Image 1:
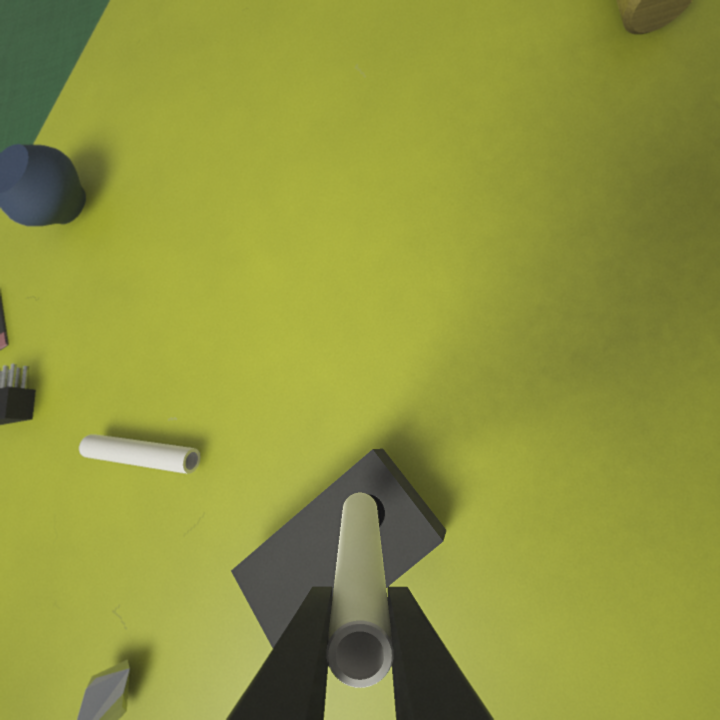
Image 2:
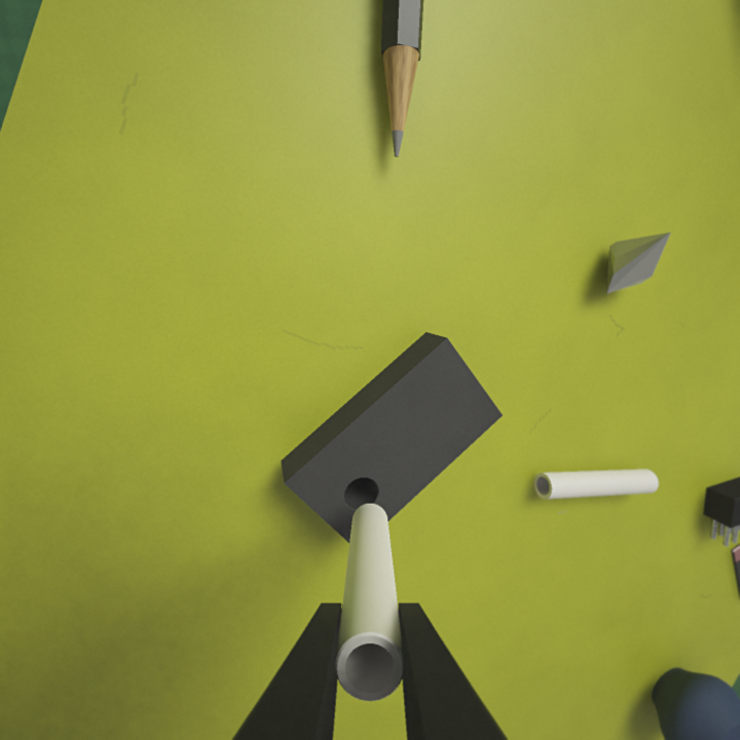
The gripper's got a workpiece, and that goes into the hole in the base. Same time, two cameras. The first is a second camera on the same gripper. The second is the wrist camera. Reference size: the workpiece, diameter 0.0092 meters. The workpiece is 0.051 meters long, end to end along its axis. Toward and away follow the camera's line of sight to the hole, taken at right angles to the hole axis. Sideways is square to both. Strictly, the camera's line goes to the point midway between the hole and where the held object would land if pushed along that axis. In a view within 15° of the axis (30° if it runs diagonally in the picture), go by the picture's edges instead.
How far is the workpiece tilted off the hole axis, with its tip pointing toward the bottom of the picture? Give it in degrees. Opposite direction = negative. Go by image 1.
-12
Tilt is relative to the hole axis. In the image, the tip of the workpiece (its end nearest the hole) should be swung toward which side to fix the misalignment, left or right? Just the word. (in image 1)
right
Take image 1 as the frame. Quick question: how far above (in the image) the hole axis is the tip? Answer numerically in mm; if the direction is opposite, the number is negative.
2.2
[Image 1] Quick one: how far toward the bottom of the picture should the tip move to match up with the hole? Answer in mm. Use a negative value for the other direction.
2.2
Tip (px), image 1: (360, 509)
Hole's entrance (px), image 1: (368, 512)
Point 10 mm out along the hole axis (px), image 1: (358, 518)
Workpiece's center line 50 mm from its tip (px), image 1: (360, 652)
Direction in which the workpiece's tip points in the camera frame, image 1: [0.00, 0.00, 1.00]
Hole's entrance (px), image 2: (361, 494)
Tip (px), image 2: (369, 521)
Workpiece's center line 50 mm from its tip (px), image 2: (369, 665)
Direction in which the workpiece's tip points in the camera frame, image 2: [0.00, 0.00, 1.00]
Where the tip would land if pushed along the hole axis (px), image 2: (360, 501)
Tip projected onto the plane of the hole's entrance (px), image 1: (369, 504)
